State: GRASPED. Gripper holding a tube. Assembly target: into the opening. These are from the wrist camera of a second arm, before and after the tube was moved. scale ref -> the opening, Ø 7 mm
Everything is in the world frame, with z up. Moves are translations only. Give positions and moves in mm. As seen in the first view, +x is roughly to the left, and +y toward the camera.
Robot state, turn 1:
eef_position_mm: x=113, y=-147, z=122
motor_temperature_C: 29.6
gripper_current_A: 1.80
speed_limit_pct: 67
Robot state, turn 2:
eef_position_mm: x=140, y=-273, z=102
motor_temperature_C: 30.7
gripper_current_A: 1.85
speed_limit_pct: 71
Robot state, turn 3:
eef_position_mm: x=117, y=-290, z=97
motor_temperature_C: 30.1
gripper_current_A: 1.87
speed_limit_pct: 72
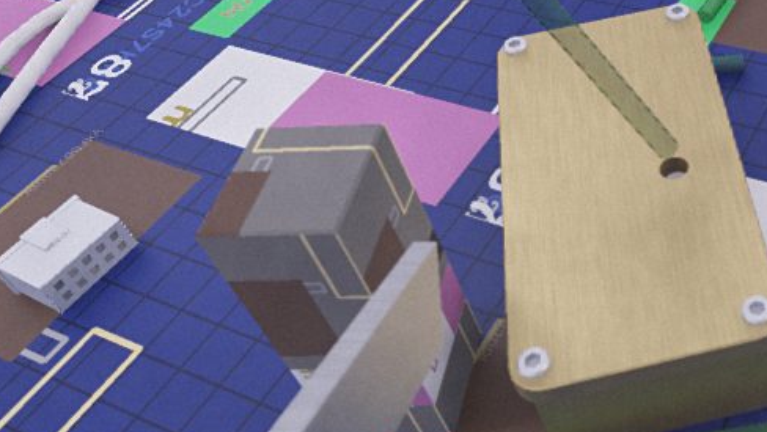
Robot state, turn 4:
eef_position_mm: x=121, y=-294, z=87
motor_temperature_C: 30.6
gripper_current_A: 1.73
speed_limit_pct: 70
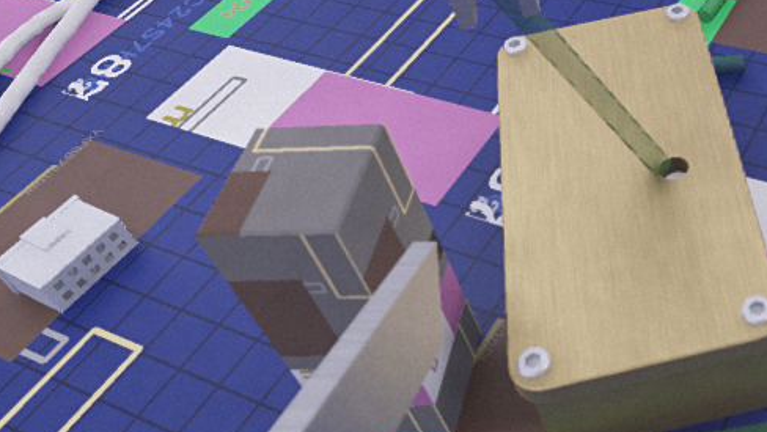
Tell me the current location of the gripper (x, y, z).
x=121, y=-294, z=87
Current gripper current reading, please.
1.73 A
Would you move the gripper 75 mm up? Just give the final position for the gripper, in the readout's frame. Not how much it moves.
x=121, y=-294, z=162
